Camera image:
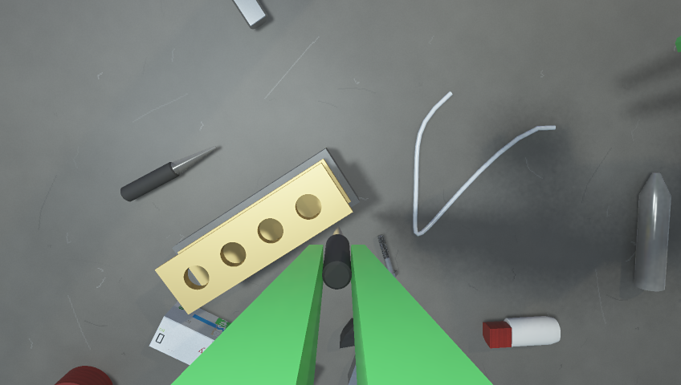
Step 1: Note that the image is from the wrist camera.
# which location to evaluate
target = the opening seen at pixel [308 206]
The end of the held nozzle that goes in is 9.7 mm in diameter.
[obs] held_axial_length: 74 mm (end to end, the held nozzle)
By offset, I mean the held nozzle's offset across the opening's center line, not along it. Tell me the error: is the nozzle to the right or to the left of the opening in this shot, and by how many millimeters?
To the right, 16.9 millimeters

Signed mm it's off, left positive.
-16.9 mm

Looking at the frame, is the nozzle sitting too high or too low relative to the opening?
Too low

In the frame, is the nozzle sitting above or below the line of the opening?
Below

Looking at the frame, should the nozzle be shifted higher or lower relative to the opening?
Higher
